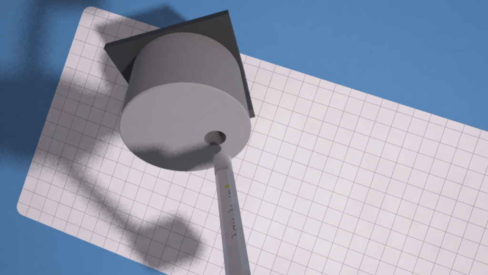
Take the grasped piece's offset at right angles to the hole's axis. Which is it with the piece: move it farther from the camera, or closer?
Move it closer to the camera, 4 mm.
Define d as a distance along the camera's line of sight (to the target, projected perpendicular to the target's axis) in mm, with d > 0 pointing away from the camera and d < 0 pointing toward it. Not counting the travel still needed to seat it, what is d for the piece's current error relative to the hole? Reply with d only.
4
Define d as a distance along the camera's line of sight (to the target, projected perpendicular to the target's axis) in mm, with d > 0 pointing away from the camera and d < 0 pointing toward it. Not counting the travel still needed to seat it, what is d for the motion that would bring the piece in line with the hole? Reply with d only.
-4
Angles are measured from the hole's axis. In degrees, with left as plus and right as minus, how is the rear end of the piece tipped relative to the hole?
-2°
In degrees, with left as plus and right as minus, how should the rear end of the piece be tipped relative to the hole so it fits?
+2°
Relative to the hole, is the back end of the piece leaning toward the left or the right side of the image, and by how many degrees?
Toward the right side, 2 degrees
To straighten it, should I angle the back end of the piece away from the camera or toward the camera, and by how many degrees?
Away from the camera, 6 degrees
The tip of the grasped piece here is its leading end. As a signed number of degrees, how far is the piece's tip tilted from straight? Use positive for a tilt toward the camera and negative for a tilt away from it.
-6°
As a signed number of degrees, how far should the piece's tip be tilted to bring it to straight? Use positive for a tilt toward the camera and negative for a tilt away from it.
+6°
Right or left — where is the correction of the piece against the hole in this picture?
Left
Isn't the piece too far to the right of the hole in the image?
Yes
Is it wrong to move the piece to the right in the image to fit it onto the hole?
Yes
